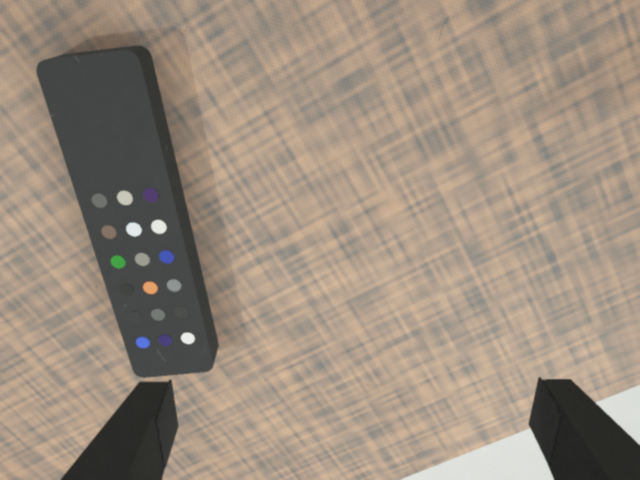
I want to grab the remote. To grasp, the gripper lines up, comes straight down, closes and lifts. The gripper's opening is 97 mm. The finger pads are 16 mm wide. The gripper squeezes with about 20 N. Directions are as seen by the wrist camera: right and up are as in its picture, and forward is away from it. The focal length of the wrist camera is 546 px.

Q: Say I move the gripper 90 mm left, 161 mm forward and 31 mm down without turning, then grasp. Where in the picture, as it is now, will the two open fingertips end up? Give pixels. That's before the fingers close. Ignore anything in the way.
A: (90, 373) and (262, 372)

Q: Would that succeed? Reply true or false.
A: false
